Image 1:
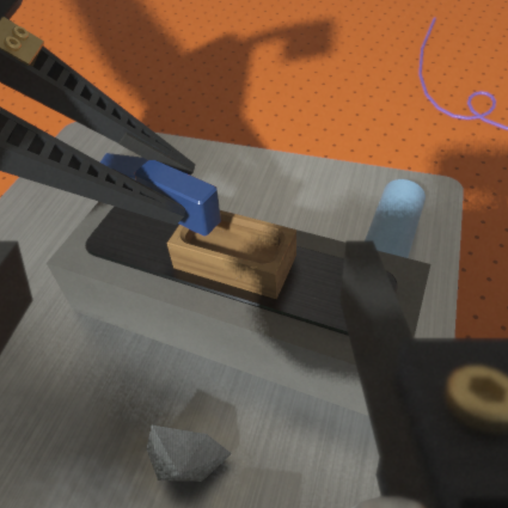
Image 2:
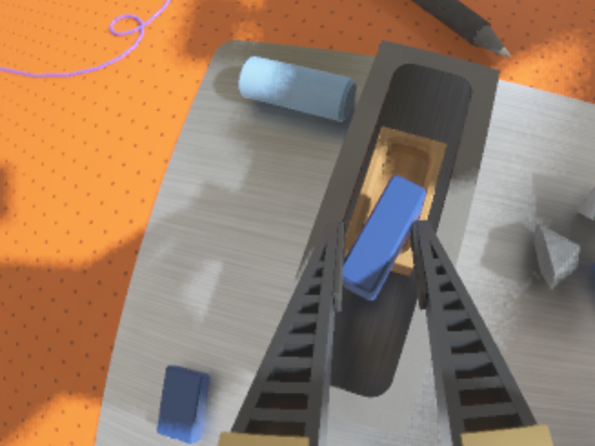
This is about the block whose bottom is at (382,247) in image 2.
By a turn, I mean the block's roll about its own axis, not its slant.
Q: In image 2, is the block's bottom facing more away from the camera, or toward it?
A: Away

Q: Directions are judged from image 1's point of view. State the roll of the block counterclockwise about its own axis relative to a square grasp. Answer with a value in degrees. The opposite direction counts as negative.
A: -29

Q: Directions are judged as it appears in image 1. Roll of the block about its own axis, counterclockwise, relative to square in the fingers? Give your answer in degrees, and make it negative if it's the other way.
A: -29

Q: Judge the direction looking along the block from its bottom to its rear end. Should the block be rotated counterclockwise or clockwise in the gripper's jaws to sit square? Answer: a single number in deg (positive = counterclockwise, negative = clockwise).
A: -29
